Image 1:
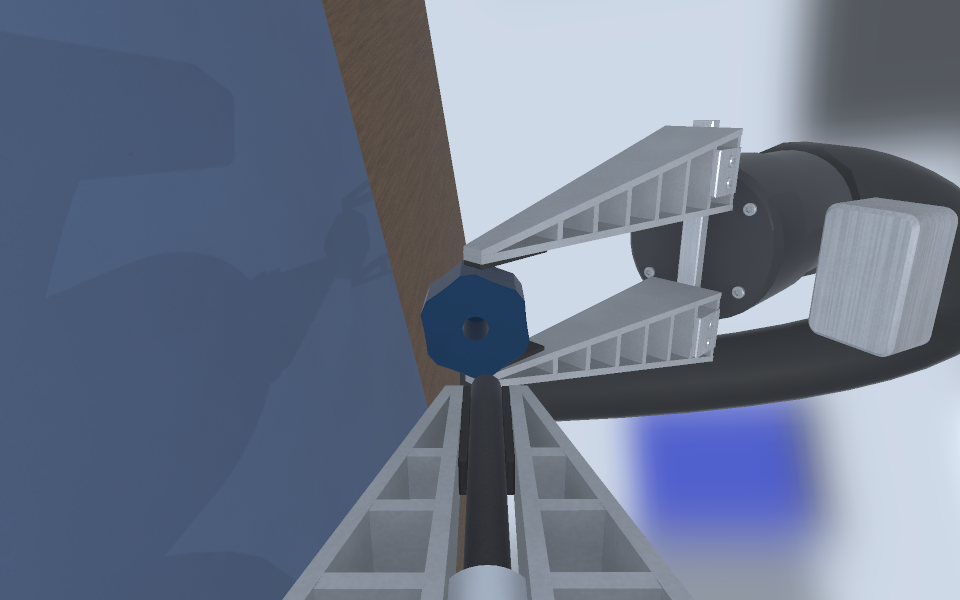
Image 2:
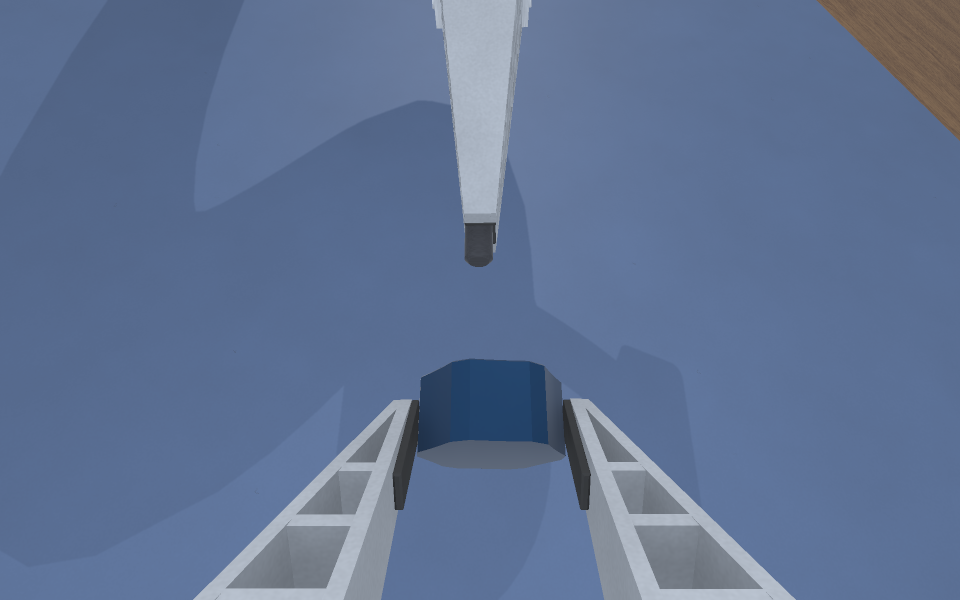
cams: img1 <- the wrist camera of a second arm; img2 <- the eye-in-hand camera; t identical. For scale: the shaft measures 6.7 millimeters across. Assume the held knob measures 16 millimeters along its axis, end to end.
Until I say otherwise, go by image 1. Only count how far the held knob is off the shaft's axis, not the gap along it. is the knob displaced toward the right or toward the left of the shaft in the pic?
toward the left
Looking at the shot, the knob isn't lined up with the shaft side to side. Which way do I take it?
Right
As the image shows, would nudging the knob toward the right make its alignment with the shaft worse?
No
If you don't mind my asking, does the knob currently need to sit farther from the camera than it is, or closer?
farther
